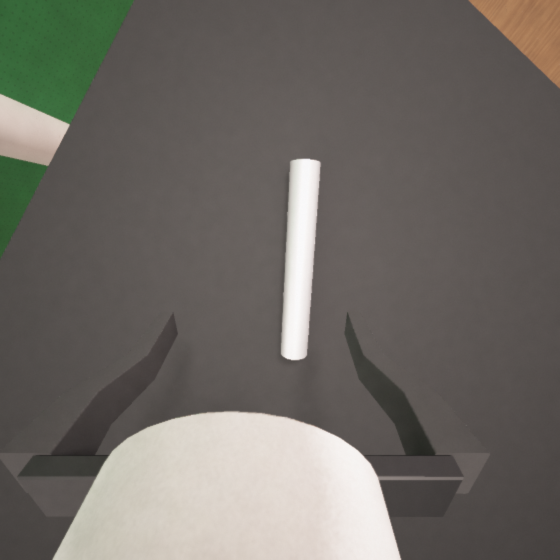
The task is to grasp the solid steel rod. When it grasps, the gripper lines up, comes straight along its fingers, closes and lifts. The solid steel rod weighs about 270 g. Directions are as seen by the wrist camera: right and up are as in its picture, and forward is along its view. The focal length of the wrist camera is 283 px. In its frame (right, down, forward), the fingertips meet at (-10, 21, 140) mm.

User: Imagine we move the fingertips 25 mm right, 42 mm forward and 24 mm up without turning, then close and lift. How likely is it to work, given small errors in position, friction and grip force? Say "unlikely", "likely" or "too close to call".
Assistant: too close to call

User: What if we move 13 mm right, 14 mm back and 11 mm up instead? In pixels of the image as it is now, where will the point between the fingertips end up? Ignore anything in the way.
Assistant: (288, 303)

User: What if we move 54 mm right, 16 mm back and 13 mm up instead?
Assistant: (381, 298)
